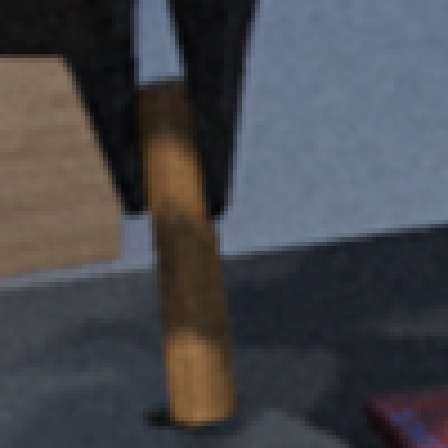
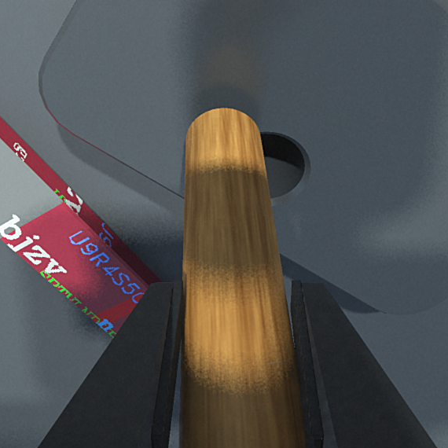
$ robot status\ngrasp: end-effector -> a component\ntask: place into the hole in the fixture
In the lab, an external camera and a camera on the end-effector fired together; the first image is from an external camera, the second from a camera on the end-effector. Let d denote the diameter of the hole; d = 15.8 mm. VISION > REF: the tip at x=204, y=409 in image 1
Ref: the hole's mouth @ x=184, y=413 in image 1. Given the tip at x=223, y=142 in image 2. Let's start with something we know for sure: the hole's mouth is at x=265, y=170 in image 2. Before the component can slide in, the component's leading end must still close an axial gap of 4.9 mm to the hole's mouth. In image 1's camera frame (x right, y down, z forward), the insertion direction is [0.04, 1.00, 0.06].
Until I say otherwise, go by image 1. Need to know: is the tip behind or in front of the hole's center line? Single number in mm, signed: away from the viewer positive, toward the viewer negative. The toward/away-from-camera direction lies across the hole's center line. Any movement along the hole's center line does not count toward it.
-12
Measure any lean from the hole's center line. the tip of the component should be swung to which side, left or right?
left
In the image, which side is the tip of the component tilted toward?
Right
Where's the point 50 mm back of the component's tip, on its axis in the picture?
x=178, y=177
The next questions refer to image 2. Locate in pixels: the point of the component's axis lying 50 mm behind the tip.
x=237, y=349
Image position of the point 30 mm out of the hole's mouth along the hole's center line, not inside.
x=271, y=273
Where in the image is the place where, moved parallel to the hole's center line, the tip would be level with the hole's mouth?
x=223, y=128
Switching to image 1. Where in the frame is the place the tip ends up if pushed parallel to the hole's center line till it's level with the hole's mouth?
x=205, y=432
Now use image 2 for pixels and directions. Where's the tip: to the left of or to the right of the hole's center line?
Left
